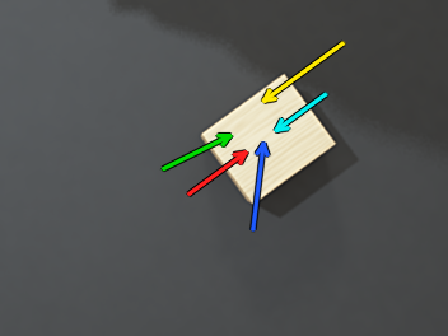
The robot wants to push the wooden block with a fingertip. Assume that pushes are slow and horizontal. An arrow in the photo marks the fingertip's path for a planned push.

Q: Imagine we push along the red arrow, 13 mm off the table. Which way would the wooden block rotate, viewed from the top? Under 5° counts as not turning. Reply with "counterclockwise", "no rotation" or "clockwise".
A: no rotation
